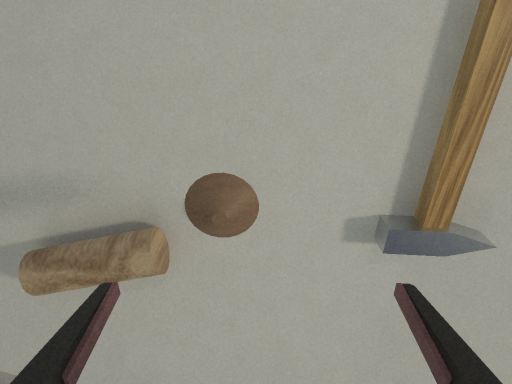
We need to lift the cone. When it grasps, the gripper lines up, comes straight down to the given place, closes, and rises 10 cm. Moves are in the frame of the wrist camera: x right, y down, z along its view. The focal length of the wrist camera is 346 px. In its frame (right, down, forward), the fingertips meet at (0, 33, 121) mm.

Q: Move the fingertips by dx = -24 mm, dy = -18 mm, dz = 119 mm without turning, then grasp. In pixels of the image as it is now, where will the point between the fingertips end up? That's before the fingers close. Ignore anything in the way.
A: (221, 214)

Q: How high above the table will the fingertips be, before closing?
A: 10 mm

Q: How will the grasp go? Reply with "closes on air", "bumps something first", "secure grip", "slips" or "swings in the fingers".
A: slips
